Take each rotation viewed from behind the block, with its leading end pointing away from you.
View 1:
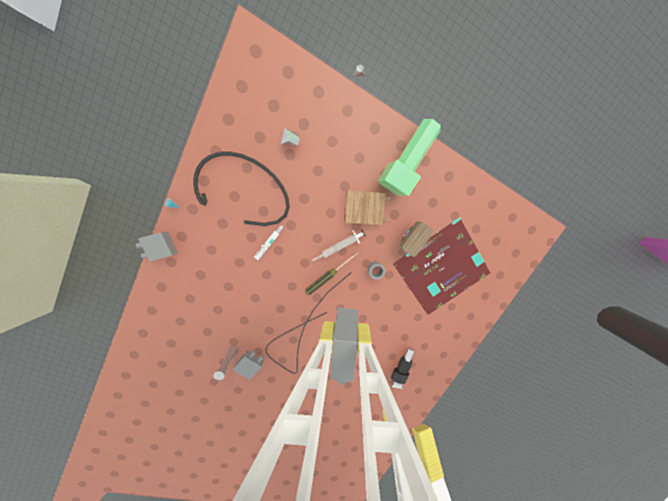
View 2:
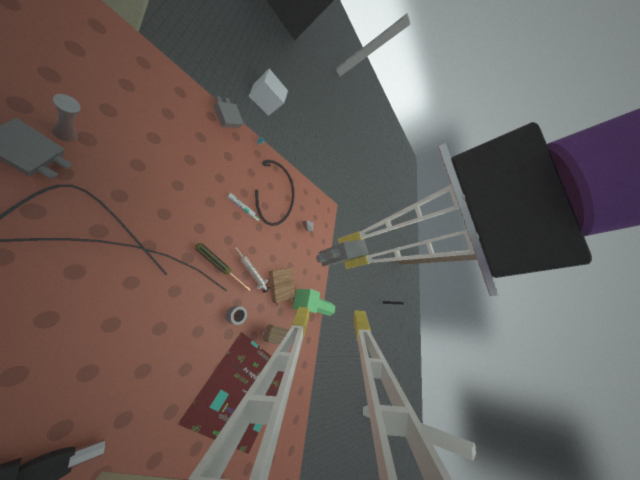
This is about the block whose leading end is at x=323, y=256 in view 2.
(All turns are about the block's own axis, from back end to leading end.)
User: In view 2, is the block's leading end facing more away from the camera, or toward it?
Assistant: Toward
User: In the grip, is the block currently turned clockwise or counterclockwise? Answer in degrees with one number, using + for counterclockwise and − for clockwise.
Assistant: -2
